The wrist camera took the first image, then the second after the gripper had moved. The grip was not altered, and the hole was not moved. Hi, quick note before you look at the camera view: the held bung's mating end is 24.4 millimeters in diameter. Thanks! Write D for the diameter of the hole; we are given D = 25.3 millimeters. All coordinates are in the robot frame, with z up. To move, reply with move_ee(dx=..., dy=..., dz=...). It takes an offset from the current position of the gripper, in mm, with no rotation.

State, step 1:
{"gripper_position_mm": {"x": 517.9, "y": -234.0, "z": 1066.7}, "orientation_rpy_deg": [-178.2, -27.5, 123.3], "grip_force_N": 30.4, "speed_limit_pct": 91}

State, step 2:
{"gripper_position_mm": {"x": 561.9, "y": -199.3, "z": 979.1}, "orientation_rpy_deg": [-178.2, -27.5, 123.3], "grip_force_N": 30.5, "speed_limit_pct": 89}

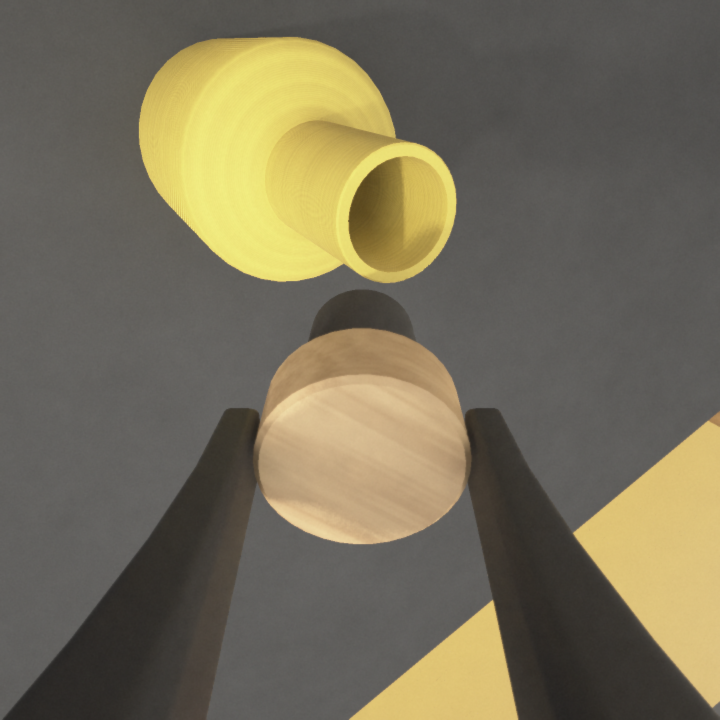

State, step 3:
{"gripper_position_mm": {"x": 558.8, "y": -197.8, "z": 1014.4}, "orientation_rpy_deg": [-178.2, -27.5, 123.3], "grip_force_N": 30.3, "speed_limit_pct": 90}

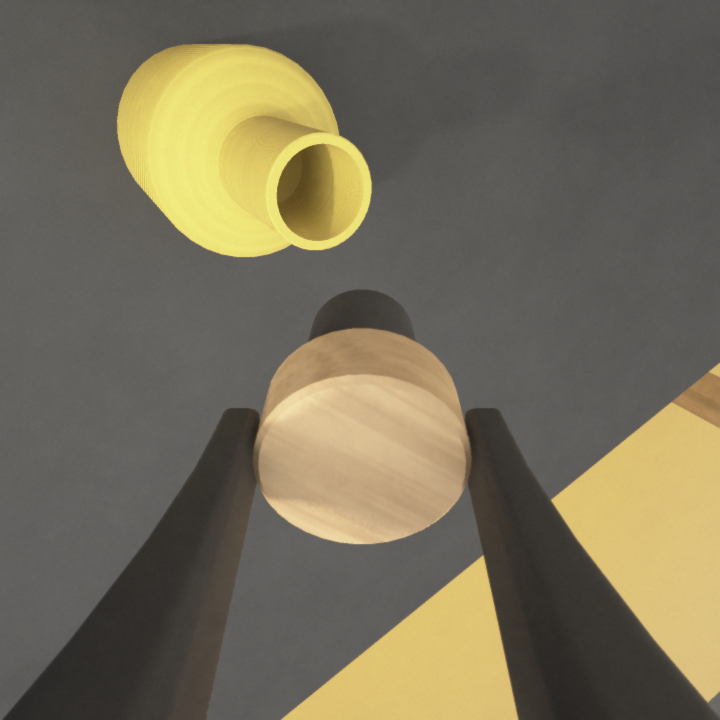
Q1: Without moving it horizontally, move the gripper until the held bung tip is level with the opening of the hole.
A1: move_ee(dx=0.0, dy=0.0, dz=-41.6)

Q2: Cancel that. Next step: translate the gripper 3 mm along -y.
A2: move_ee(dx=0.0, dy=-3.0, dz=0.0)

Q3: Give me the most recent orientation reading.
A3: [-178.2, -27.5, 123.3]
